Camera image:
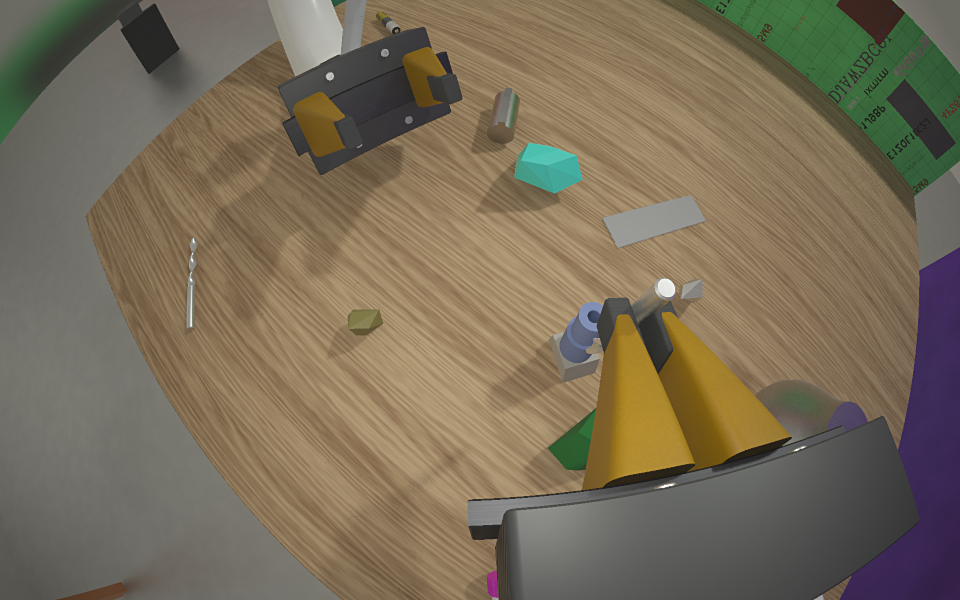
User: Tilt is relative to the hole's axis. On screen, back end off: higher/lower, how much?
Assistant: Lower, 8.4°
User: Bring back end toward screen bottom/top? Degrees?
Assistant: Toward screen top, 8.4°
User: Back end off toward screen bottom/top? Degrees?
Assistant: Toward screen bottom, 8.4°
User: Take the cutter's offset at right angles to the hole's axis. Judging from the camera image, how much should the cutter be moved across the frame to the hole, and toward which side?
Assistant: 7 mm toward the right
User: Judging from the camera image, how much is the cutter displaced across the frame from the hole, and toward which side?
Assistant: 7 mm toward the left
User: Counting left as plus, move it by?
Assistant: -7 mm
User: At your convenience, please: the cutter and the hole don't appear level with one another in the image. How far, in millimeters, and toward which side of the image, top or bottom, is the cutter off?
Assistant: Toward the bottom, 21 mm
